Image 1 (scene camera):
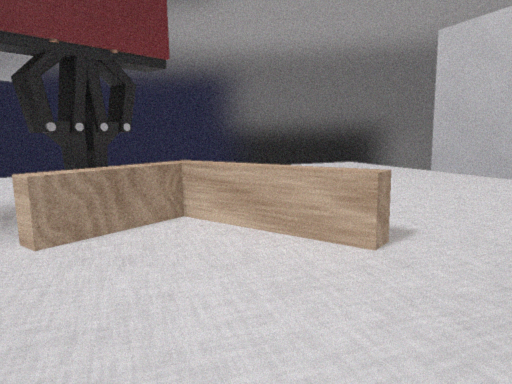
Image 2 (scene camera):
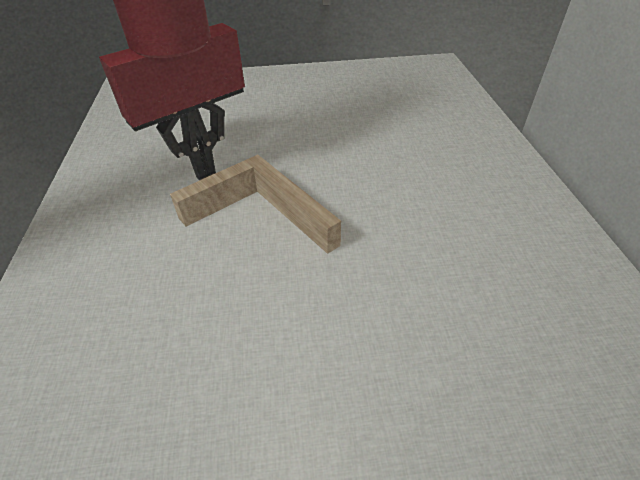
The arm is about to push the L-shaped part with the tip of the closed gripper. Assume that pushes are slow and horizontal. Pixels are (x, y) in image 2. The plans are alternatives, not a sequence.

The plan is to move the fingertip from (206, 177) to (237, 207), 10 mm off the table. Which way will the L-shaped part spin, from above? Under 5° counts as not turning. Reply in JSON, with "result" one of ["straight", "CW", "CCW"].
{"result": "CCW"}

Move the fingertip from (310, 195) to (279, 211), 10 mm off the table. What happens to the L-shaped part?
It slides, and turns clockwise by about 15° (seen from above).

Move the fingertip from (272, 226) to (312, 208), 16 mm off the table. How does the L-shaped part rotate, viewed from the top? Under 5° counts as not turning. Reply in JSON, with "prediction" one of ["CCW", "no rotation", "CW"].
{"prediction": "CCW"}

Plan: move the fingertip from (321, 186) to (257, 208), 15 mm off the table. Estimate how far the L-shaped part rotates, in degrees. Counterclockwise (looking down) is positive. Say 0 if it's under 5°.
-14

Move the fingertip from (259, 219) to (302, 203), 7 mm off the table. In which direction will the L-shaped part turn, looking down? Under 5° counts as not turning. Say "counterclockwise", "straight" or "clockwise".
counterclockwise

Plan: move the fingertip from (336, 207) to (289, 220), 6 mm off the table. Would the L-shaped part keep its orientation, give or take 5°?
No

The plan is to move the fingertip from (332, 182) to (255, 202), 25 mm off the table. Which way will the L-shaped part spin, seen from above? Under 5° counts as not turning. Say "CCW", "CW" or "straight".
CW

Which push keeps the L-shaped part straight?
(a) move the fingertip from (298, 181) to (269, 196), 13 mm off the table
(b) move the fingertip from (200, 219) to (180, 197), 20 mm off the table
(a)

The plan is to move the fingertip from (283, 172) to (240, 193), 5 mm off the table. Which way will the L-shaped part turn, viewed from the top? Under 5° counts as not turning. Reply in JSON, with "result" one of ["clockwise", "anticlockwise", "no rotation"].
{"result": "anticlockwise"}

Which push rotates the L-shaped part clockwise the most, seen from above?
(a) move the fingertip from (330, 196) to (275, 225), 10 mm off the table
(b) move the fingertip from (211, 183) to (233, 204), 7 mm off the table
(a)
